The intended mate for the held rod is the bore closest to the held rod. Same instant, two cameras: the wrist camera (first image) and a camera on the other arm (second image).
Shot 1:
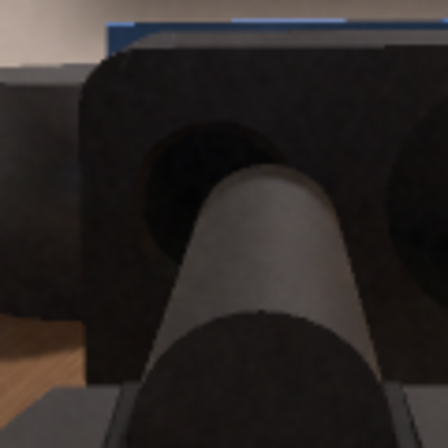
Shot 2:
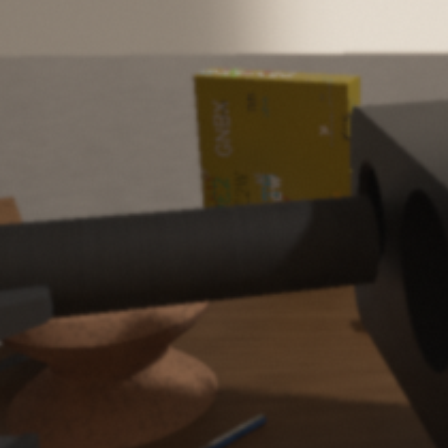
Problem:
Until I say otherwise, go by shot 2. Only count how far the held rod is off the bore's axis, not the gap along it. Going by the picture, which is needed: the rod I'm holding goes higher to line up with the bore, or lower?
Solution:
higher

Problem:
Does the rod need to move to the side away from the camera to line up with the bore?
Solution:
Yes
